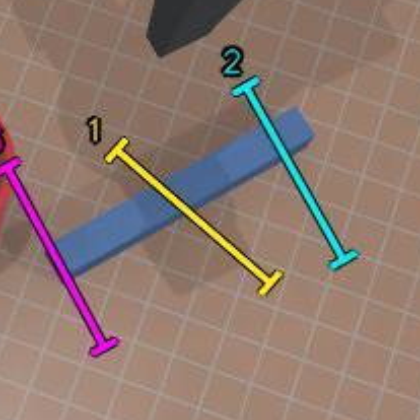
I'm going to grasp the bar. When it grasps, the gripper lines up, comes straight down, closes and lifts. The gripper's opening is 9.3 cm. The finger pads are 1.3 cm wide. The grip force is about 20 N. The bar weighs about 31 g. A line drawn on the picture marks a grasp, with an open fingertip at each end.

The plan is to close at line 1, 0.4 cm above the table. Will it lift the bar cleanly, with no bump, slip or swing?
Yes.
